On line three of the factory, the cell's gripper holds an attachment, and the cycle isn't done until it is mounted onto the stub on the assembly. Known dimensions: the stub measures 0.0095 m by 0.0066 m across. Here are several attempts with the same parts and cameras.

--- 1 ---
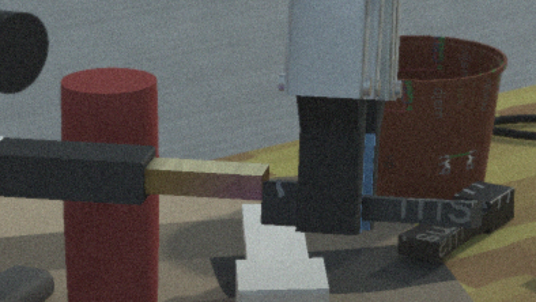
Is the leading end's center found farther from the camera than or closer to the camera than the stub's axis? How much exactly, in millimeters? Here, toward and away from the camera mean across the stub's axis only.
Farther, 1.7 mm
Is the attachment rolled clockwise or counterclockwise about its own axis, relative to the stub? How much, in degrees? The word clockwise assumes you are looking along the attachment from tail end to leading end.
Clockwise, 16.6°
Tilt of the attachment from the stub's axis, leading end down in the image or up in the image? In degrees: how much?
0.0°
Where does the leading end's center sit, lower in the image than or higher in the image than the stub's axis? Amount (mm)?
Lower, 4.8 mm
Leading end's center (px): [269, 201]

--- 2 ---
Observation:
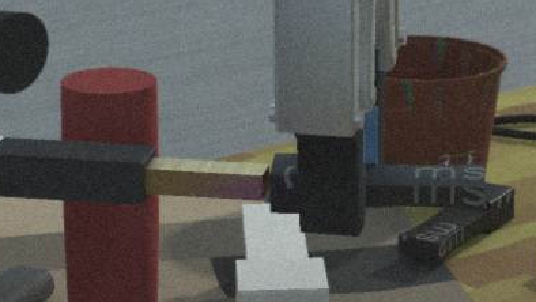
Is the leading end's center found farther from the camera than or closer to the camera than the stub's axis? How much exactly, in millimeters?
0.0 mm
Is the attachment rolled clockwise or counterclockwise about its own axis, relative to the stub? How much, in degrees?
Counterclockwise, 5.5°
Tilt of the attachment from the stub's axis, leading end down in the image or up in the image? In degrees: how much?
Down, 2.2°
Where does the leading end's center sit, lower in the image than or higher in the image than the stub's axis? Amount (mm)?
0.0 mm
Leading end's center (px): [272, 182]

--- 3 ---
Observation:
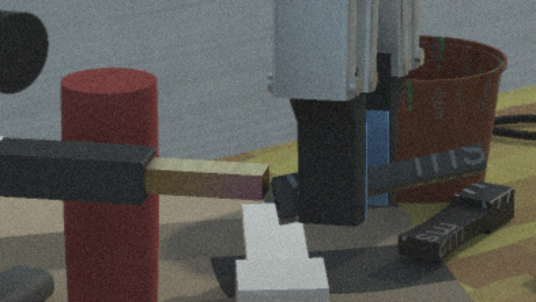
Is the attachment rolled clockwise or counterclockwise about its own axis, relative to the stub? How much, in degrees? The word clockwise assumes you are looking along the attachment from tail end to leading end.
Clockwise, 25.5°
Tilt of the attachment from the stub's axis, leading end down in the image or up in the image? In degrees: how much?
Down, 15.1°
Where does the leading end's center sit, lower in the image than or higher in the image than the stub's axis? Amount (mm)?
Lower, 4.7 mm
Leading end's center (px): [275, 201]

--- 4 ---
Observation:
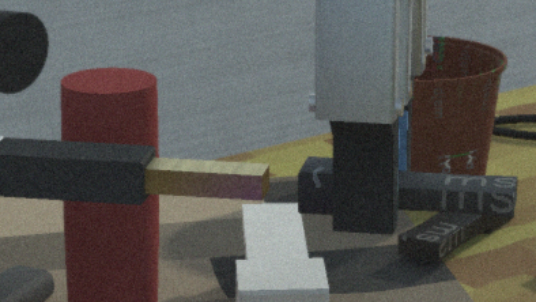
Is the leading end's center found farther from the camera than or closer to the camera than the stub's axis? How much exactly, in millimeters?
0.0 mm
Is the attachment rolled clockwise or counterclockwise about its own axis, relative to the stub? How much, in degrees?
0.0°
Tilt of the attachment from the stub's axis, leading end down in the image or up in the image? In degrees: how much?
0.0°
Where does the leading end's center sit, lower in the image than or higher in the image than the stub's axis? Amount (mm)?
0.0 mm
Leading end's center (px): [302, 184]

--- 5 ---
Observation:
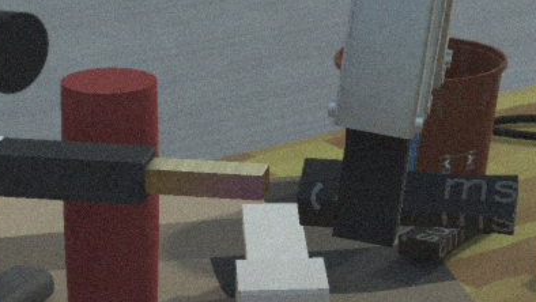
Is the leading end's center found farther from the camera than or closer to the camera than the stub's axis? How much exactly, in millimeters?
Closer, 4.2 mm
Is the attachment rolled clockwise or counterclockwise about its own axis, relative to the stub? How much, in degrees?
Counterclockwise, 30.0°
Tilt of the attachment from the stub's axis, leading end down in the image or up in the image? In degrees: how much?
Up, 0.3°
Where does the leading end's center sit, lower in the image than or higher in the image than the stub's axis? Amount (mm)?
Lower, 1.7 mm
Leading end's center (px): [302, 191]

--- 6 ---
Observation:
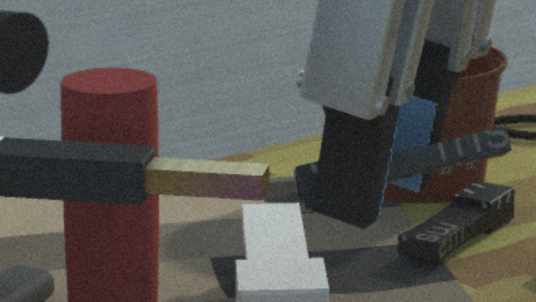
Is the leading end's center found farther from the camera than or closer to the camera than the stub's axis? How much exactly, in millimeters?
Closer, 3.6 mm
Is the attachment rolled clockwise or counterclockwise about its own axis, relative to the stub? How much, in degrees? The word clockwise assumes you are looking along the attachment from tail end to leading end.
Clockwise, 22.4°
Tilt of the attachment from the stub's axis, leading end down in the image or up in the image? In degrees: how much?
Down, 16.8°
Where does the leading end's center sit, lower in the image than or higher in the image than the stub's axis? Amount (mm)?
Lower, 1.4 mm
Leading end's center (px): [299, 190]

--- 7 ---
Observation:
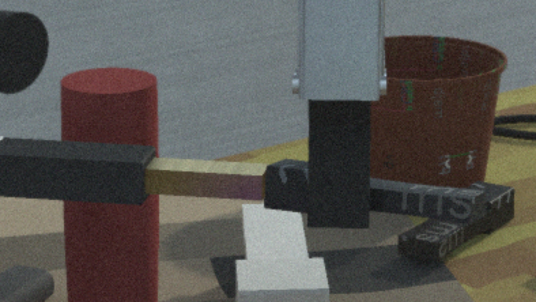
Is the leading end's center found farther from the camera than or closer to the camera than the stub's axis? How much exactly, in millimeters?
Closer, 0.1 mm
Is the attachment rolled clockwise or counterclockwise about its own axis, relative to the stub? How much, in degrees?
Clockwise, 9.3°
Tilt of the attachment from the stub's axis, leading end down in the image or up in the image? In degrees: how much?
Up, 3.1°
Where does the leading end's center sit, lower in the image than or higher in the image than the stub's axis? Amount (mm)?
Lower, 0.1 mm
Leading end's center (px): [274, 183]

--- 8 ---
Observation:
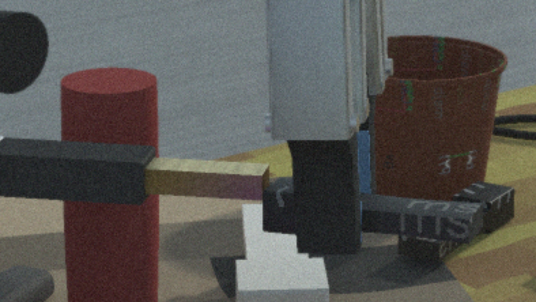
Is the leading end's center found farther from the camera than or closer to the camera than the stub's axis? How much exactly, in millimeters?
Farther, 3.3 mm
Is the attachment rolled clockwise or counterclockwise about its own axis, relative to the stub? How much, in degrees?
Clockwise, 2.0°
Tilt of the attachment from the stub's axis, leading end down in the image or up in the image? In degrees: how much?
Up, 1.8°
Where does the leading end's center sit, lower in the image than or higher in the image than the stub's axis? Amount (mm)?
Lower, 5.3 mm
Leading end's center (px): [271, 203]
